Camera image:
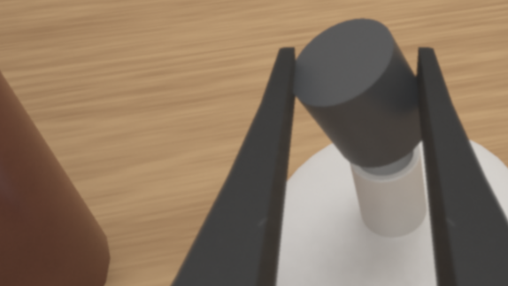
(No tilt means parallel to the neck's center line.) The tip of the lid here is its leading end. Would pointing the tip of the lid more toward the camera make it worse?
No

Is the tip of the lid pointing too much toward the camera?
No

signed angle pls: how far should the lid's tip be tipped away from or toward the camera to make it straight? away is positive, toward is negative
-3°

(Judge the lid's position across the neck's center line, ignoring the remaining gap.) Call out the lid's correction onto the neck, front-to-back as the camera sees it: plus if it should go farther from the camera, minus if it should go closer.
+1.1 mm

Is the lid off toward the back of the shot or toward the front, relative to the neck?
Toward the front

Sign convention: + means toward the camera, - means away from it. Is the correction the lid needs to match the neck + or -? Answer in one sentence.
The correction is -.

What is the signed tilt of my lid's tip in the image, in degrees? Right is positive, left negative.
17°

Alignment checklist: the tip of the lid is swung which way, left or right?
right

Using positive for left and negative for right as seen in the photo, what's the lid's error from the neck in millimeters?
-0.8 mm

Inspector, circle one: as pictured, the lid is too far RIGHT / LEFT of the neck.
Right

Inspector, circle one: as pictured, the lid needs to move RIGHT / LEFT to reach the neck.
Left
